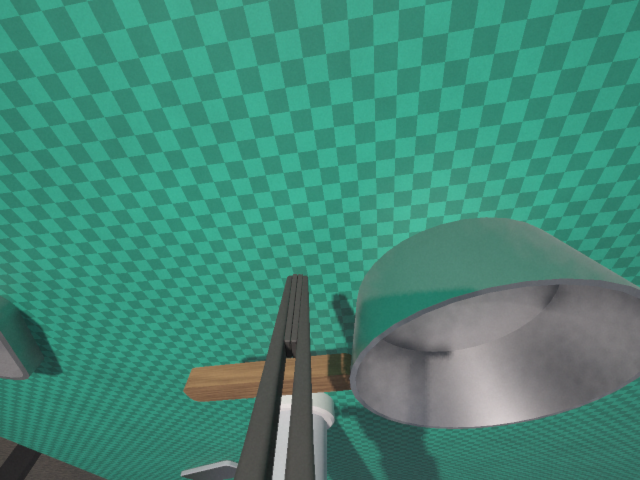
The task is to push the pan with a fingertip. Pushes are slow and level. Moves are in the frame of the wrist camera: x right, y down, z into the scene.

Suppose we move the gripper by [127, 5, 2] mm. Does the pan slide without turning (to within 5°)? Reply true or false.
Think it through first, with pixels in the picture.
The push goes from [298, 282] to [569, 293].
In the picture, it goes mostly right.
The center of mass is at [455, 322]. Projected to the push's height, it's at [473, 363].
The push's line passes above the center of mass.
Pushing right, above the center of mass, turns it clockwise.
Answer: false

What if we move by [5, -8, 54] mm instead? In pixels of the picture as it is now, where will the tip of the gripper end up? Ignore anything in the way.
[312, 257]

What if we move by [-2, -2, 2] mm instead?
[294, 277]
